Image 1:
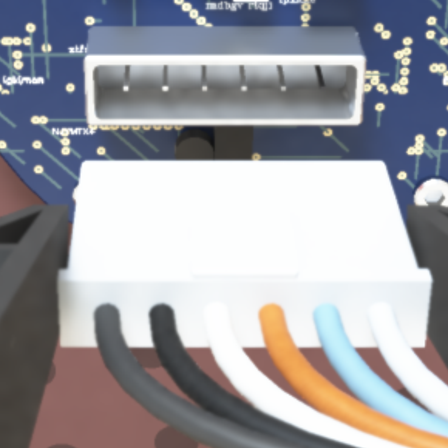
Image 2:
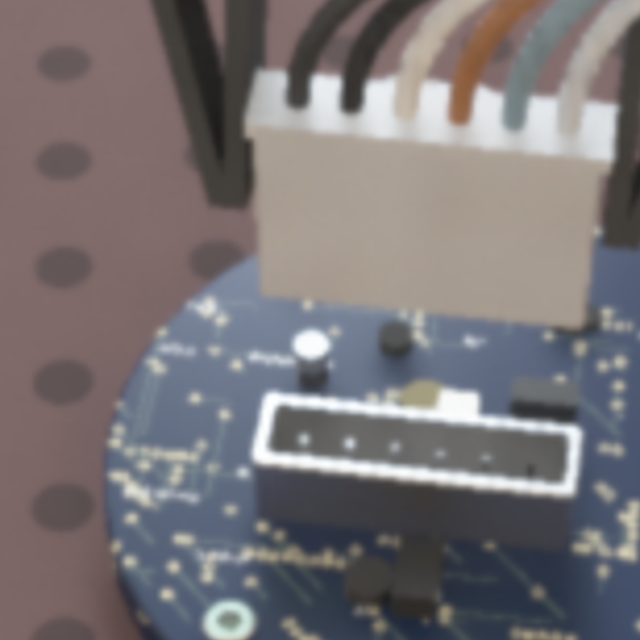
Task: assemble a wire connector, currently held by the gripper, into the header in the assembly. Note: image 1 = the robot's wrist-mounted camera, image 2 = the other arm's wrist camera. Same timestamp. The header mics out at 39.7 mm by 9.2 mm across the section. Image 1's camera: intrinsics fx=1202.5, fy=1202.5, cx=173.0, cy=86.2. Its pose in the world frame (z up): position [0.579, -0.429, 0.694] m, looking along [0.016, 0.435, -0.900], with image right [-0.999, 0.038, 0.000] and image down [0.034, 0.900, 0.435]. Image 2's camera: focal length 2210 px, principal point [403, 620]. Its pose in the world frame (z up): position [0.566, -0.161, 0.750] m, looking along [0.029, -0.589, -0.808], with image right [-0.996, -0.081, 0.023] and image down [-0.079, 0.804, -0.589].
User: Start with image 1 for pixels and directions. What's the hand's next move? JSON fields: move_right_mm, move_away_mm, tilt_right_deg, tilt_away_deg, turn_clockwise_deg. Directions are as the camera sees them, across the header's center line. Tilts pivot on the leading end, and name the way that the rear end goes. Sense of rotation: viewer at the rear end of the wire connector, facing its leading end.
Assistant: {"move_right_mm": 0.1, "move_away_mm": 0.0, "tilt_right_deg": 0, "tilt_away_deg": 0, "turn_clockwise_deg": 0}
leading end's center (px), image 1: [232, 188]
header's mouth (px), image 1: [224, 92]
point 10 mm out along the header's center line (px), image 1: [227, 123]
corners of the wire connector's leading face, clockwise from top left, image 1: [81, 159], [385, 159], [380, 216], [83, 216]
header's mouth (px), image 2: [418, 443]
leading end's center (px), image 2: [424, 288]
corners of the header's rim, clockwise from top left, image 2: [273, 400], [572, 432], [566, 486], [262, 453]
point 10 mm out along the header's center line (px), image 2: [420, 391]
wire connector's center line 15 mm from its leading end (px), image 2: [428, 195]
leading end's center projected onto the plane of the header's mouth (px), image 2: [417, 443]
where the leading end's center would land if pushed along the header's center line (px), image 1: [224, 92]

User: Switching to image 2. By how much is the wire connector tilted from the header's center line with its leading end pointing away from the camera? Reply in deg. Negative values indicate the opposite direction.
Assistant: 0
